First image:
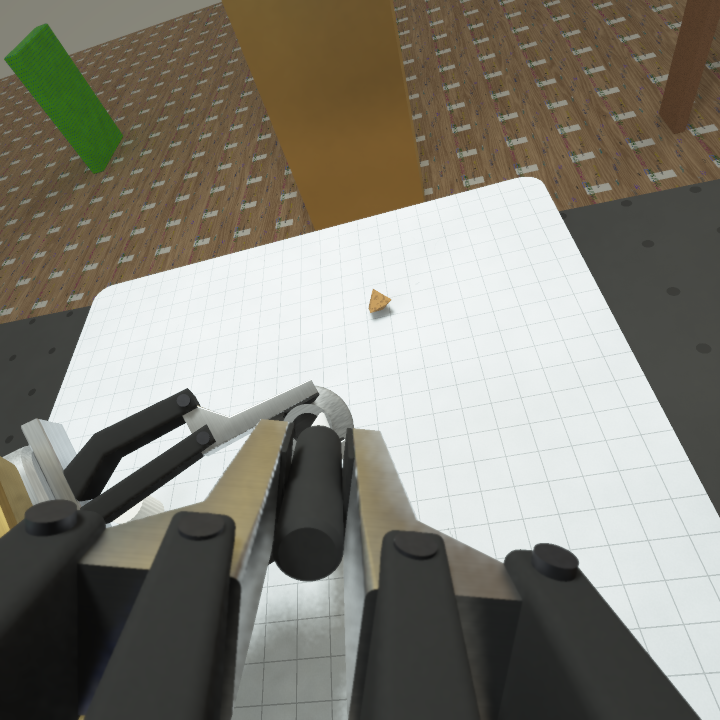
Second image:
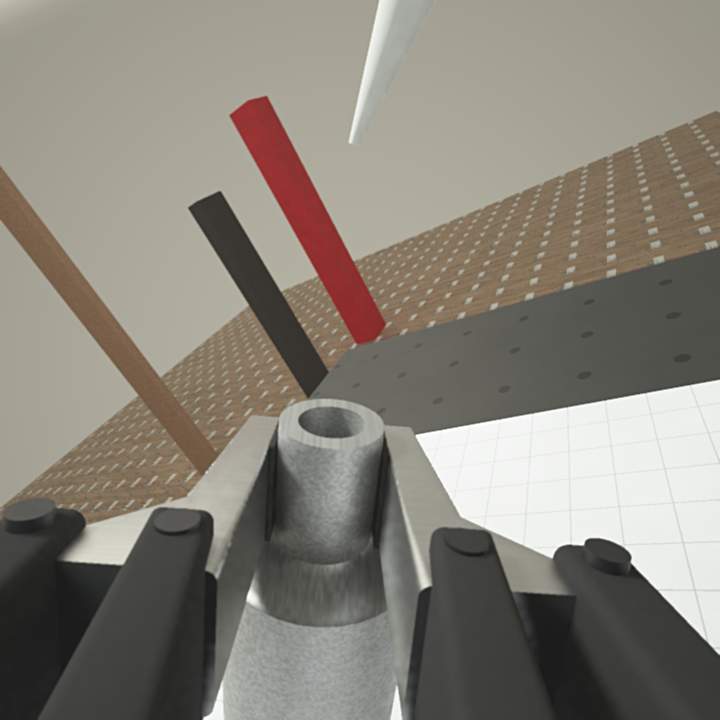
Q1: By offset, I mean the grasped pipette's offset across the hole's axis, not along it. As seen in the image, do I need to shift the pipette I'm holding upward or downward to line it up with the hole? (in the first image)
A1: downward

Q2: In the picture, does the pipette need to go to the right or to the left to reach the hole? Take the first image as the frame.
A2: It needs to go to the left.

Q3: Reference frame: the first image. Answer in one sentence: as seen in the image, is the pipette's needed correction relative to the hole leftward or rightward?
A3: Its needed correction is leftward.

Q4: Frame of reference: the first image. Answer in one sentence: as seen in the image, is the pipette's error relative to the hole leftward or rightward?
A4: Its error is rightward.

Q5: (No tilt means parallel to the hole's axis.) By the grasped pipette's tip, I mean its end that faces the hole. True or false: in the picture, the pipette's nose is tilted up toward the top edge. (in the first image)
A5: True

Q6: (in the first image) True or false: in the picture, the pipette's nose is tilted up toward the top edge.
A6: True

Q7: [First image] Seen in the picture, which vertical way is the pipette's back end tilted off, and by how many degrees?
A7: Down, 20°
